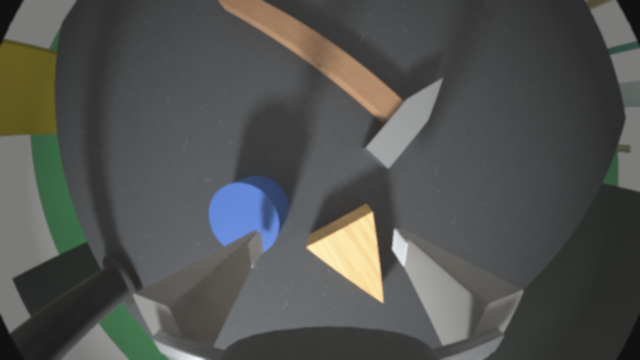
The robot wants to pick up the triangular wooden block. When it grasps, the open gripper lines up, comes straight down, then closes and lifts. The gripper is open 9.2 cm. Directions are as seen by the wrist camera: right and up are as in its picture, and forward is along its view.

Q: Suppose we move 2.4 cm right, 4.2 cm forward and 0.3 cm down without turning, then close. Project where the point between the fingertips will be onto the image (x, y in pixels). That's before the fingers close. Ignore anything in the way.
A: (353, 231)

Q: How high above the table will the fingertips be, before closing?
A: 0.8 cm

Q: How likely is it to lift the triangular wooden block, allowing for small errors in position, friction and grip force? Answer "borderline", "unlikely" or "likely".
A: likely

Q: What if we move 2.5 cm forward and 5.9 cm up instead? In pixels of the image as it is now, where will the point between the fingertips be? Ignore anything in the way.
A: (326, 158)
